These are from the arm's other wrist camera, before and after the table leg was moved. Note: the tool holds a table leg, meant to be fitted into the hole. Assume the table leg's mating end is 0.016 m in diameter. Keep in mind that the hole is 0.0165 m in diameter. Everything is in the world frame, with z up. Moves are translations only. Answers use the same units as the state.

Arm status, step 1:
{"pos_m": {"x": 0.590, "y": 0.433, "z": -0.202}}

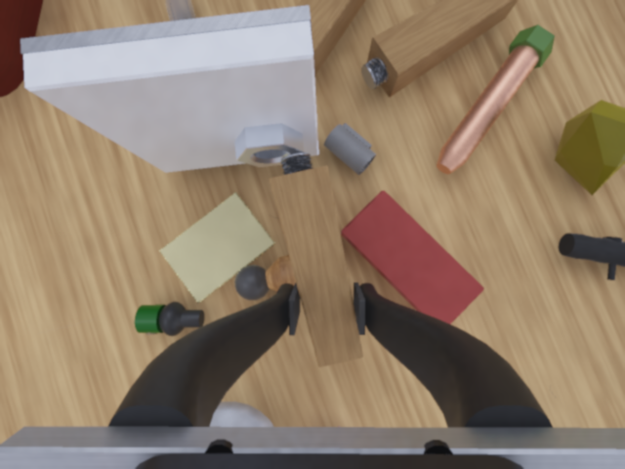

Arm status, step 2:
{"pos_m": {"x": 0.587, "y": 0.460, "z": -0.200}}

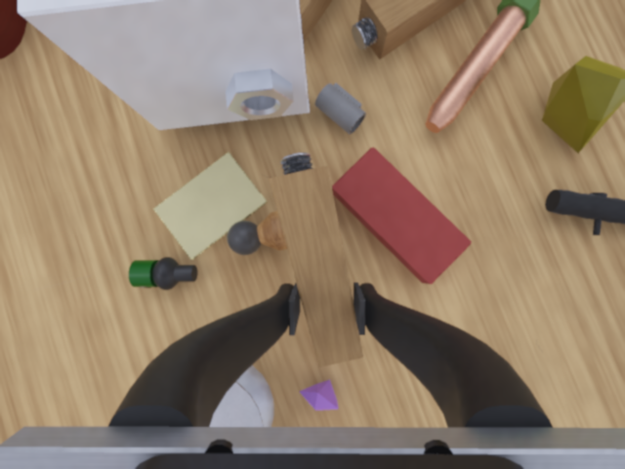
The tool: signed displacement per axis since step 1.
{"x": -0.003, "y": 0.027, "z": 0.002}
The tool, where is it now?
{"x": 0.587, "y": 0.460, "z": -0.200}
